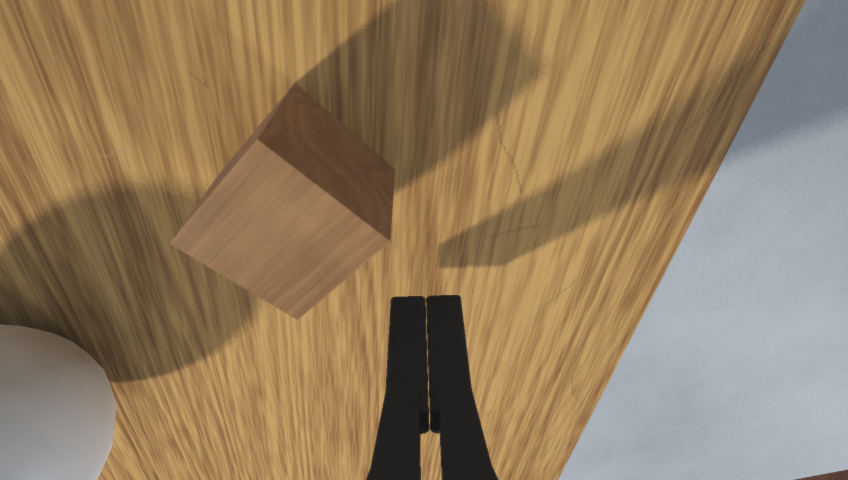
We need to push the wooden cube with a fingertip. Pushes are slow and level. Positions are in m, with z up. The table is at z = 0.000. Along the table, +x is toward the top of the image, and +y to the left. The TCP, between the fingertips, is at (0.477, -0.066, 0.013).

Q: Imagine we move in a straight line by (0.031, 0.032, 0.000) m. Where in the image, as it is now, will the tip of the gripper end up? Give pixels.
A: (306, 224)

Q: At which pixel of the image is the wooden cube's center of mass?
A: (296, 201)

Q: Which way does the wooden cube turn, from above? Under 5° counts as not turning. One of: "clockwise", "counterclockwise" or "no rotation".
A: clockwise
